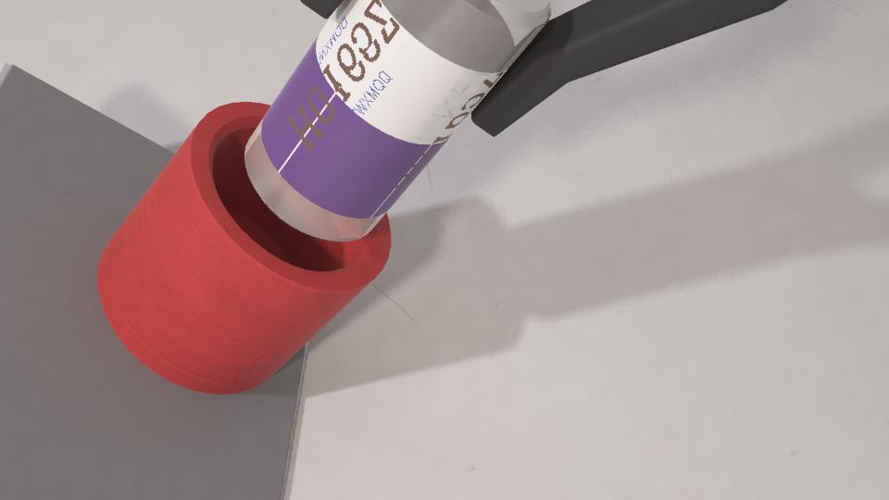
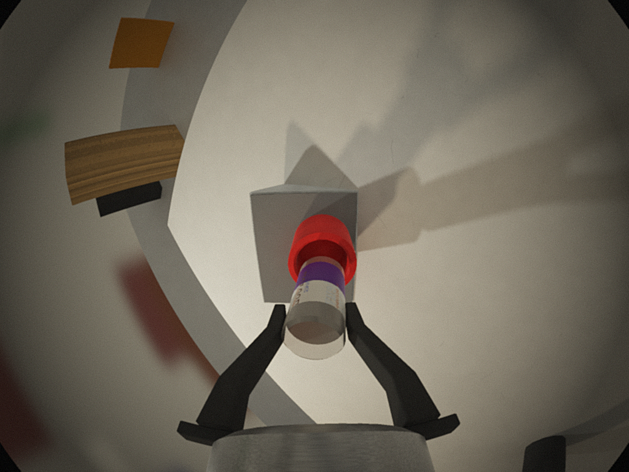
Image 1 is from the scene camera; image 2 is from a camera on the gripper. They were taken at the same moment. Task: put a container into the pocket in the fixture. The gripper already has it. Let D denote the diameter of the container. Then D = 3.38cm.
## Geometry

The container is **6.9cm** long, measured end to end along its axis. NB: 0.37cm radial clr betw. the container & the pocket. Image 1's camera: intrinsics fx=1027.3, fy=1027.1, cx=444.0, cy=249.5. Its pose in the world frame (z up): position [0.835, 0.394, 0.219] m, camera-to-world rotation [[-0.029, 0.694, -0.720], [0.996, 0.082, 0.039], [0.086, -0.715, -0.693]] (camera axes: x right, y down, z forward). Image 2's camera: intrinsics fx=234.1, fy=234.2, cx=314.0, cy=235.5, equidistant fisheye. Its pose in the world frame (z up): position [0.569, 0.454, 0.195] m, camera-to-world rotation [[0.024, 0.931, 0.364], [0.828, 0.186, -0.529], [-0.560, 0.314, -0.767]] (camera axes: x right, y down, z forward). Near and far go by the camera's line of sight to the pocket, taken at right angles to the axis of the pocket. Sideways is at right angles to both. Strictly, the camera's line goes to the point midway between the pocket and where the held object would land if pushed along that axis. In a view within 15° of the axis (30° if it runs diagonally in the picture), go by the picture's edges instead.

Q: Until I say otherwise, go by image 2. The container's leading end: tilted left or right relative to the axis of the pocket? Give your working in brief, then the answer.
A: Leading end at (322, 275)
50 mm back along its center line: (316, 318)
If it were straight, that would be at (322, 319)
The difference has a component of 6.4 px left
At about 1.74 px/mm, that's 6.4 / 1.74 = 3.7 mm
Its tail end leans asin(3.7 / 50) = 4° that way, so its leading end points right
Final answer: Right
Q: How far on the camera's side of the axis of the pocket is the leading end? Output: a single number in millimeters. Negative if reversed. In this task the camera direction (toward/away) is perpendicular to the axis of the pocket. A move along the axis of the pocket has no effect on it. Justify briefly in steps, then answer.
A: Image 2: leading end at (322, 275), pocket at (322, 265)
Image 1: leading end at (309, 186), pocket at (296, 192)
Let g be the gap along the axis, d the offset away from image 2's camera, and s the offset to the right in image 2
s ≈ -0.3 mm
In image 2 it looks 7.5 mm out along the axis: 0.48 g + 0.88 d = 7.5
In image 1 it looks 2.9 mm out along the axis: 0.79 g - 0.58 d + 0.21 s = 2.9
Solving: g = 7.1 mm, d = 4.6 mm
Final answer: -4.6
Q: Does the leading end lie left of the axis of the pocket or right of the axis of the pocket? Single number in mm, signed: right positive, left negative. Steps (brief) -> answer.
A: Leading end at (322, 275), pocket at (322, 265)
Gap along the axis ≈ 7.2 mm
Pushed straight in, it lands at (322, 270)
Its miss has a component of 0.4 px left
Scale that way ≈ 1.28 px/mm
Offset = 0.4 / 1.28 = 0.3 mm
Final answer: -0.3
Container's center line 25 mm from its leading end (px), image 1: (365, 112)
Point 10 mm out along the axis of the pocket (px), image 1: (320, 166)
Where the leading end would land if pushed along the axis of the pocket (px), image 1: (292, 205)
